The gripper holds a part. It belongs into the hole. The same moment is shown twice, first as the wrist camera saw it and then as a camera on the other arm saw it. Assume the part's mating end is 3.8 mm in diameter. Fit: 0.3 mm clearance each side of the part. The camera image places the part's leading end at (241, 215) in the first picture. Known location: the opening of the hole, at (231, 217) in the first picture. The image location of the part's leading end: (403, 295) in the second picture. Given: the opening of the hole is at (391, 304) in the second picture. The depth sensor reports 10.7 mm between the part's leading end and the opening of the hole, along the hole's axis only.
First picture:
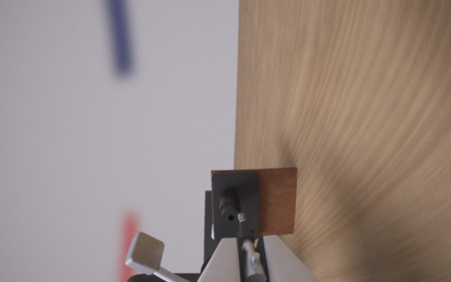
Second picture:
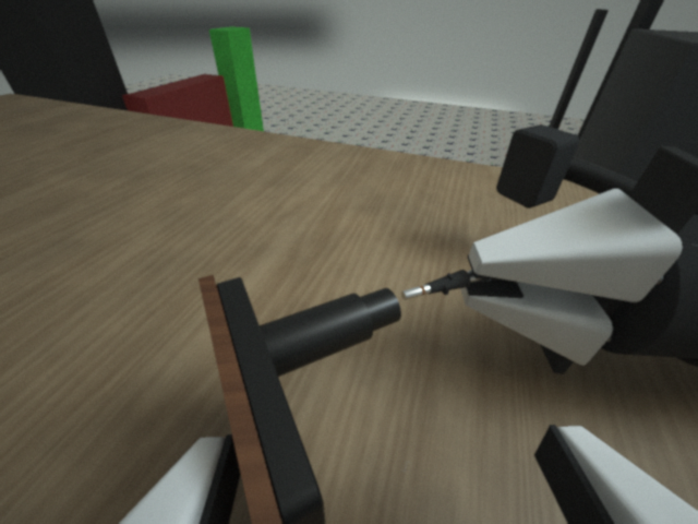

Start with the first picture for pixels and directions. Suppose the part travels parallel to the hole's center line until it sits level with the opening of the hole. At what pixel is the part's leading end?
(239, 209)
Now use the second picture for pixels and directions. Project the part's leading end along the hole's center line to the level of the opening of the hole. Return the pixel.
(380, 304)
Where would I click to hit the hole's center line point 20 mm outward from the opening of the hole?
(434, 288)
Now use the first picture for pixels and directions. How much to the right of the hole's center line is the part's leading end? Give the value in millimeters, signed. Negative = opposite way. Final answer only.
6.7
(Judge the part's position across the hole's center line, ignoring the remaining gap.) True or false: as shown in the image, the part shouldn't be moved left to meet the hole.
False
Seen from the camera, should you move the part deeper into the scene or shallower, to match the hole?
Deeper
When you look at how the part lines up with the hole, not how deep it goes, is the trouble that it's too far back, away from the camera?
No
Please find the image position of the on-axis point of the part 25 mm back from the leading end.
(246, 236)
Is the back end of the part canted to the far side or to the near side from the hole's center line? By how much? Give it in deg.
Far side, 4°
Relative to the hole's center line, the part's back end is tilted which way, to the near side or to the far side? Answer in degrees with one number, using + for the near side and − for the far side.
-4
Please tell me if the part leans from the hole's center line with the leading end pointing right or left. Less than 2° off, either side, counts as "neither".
neither
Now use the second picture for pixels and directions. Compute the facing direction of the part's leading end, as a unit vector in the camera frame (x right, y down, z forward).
[-0.92, 0.21, -0.32]
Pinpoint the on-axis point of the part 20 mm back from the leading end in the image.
(444, 283)
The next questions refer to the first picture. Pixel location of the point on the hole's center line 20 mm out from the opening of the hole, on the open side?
(232, 230)
